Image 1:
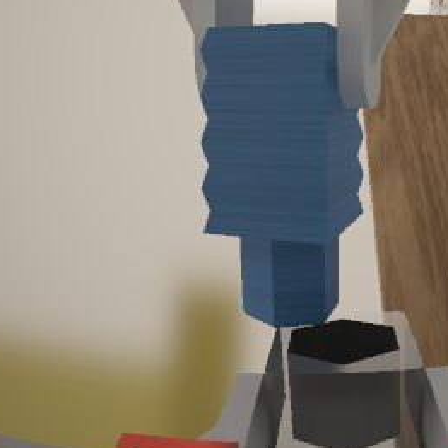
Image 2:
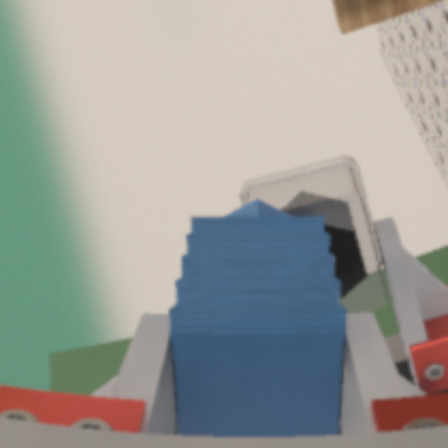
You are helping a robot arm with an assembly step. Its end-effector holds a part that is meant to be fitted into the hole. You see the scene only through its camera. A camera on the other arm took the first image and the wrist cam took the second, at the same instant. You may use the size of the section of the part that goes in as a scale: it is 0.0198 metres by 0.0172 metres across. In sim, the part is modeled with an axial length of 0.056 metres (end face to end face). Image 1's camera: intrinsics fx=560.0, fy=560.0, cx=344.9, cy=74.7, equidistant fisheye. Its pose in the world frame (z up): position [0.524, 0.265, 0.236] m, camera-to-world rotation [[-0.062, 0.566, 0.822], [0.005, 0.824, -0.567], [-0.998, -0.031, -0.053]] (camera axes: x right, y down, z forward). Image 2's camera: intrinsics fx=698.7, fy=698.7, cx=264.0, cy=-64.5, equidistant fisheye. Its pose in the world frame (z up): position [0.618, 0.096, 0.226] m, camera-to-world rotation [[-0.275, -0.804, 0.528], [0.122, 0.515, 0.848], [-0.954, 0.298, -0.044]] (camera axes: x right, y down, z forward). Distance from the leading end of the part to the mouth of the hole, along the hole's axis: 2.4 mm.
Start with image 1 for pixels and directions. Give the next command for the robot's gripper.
Swing the part's tail end 2° farther from the camera, pivoting on its tip. Twist it 15° counterclockwise, as seen from its tail end. Shift the part 10 mm right and 11 mm closer to the camera. Then push it straight in.
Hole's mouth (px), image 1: (343, 339)
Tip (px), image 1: (291, 310)
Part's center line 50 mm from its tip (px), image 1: (287, 64)
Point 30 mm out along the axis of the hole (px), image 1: (338, 183)
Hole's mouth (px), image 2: (316, 265)
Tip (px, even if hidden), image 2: (257, 239)
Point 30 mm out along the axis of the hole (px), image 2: (324, 335)
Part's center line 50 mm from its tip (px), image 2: (258, 379)
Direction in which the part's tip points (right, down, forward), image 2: [-0.01, 0.00, 1.00]
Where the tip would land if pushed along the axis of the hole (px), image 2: (258, 235)
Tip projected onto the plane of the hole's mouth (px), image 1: (292, 321)
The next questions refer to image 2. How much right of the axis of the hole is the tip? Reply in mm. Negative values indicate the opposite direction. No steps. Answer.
-12
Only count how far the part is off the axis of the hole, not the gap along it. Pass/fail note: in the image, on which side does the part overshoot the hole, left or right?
Left
